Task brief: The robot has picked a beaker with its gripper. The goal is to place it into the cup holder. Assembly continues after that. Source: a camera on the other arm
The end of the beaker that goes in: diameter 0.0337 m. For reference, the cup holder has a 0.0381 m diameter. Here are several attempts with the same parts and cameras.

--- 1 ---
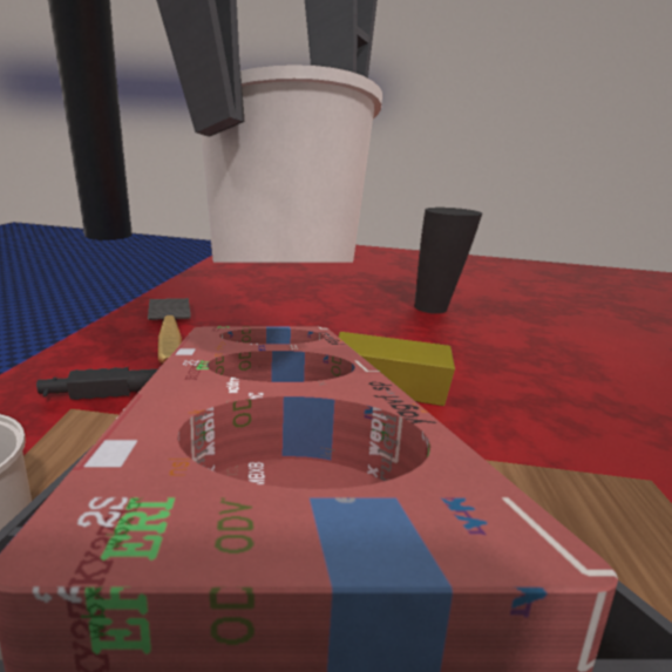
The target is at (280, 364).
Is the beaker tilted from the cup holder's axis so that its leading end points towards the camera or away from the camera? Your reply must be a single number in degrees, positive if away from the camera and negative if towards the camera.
0.0
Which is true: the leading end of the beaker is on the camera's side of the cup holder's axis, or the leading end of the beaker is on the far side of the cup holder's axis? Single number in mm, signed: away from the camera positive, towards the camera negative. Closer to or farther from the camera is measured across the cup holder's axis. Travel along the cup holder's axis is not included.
0
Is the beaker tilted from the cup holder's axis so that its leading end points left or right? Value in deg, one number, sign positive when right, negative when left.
0.0

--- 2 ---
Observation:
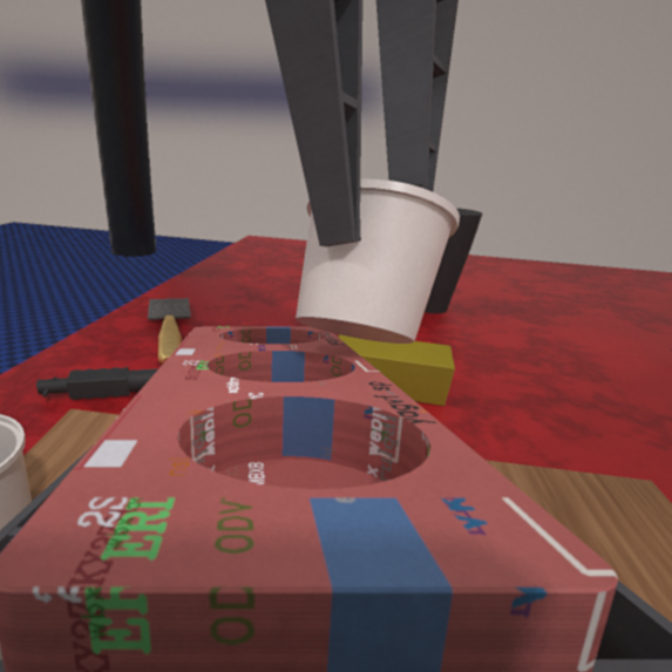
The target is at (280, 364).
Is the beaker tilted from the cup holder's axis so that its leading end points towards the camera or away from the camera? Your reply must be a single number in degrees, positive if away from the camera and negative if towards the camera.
-14.5
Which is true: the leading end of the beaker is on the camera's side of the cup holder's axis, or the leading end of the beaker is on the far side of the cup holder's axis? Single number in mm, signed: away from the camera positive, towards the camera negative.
18
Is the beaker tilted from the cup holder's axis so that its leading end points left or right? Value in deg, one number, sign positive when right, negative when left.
-10.2

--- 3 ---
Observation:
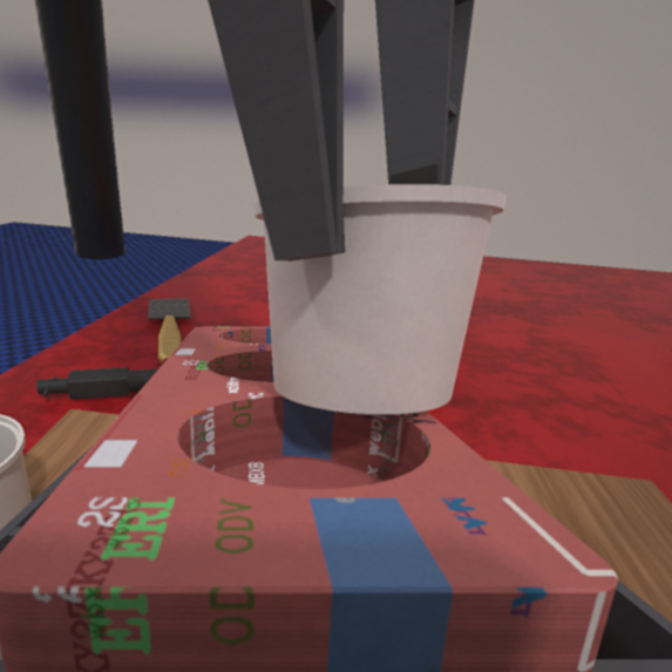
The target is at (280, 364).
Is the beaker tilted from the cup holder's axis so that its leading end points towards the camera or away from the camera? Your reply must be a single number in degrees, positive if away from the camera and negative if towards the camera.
0.0
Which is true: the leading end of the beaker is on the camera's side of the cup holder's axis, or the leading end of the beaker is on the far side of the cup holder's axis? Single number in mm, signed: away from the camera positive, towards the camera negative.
-26
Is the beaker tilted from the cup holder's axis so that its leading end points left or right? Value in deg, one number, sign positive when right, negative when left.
0.0

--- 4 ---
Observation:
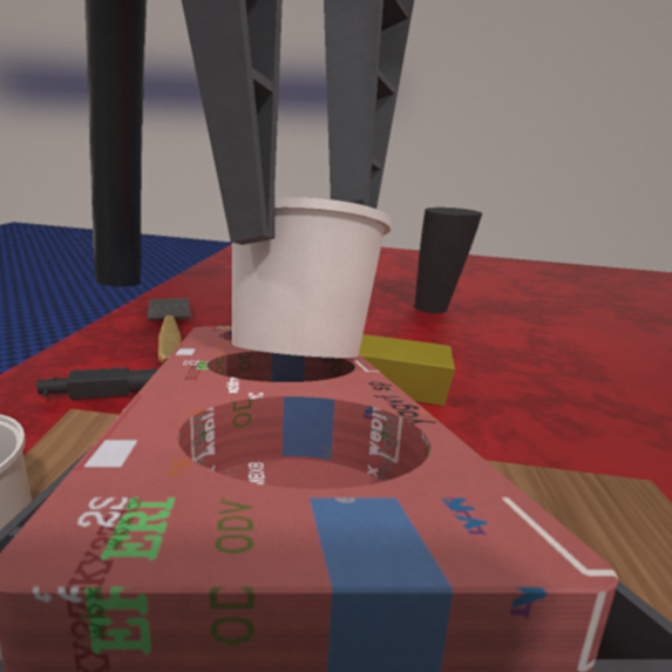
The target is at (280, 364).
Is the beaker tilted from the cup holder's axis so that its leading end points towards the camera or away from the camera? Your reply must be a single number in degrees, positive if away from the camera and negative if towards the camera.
-6.2
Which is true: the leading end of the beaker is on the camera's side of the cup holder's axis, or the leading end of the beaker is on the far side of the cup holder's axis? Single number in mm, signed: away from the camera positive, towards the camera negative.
6
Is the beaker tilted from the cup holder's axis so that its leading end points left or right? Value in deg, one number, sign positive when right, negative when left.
-4.2

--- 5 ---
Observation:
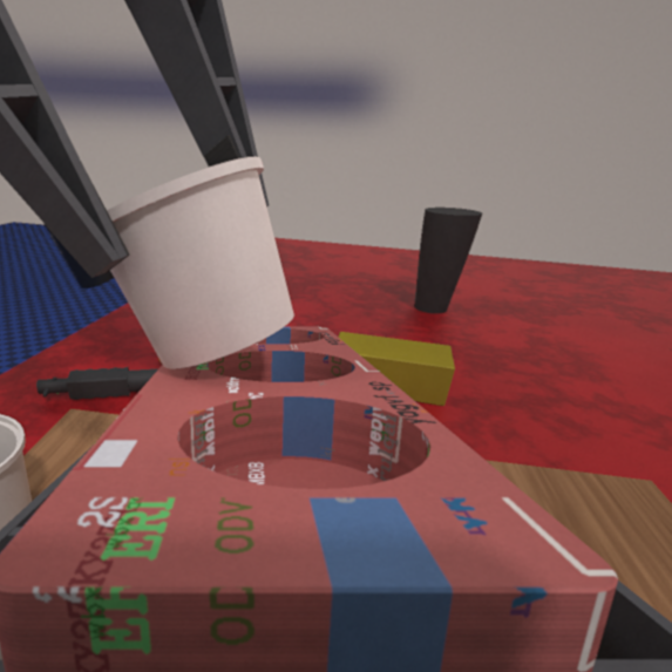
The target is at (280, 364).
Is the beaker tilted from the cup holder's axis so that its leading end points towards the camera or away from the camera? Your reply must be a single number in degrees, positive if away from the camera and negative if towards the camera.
3.9
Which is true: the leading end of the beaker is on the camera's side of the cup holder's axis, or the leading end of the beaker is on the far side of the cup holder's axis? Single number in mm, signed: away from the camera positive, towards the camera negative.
-6
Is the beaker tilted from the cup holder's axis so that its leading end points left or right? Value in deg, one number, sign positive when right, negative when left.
20.4

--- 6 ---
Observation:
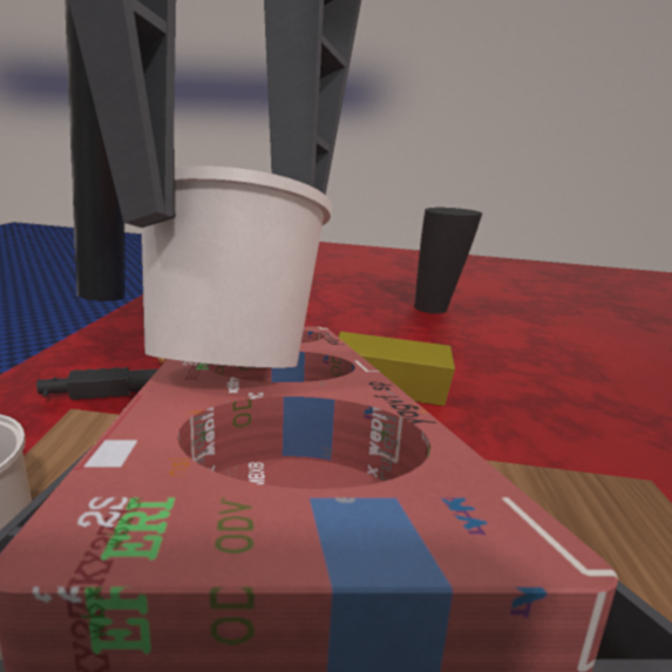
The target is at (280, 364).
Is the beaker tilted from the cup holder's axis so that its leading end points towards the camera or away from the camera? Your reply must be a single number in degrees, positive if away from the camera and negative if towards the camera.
-8.2
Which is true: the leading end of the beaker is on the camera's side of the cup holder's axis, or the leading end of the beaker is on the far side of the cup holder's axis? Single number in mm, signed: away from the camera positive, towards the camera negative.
-15
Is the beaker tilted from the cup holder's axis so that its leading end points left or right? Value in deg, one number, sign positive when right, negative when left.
-4.9

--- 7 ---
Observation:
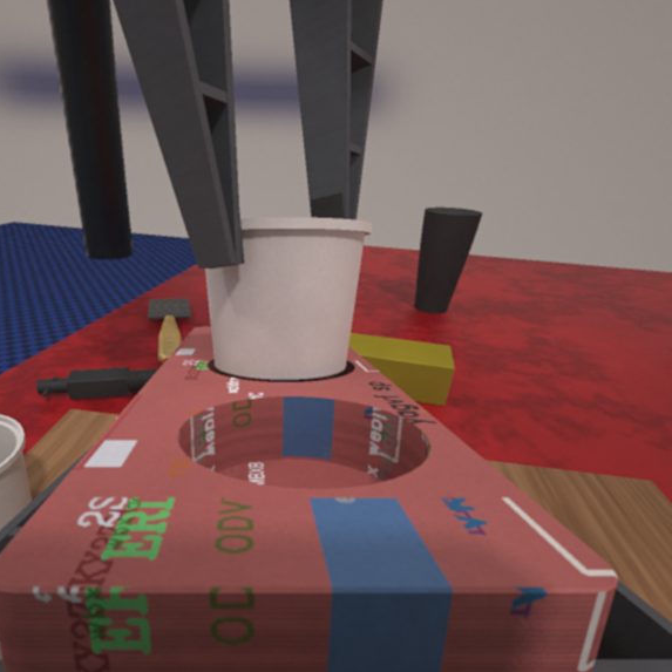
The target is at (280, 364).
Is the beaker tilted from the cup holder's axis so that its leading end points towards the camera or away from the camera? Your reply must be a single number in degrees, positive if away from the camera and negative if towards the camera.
0.1
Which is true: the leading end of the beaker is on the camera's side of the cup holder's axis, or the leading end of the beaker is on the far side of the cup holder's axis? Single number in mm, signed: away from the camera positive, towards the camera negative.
0
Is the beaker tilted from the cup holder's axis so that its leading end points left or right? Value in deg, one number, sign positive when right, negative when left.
-0.1
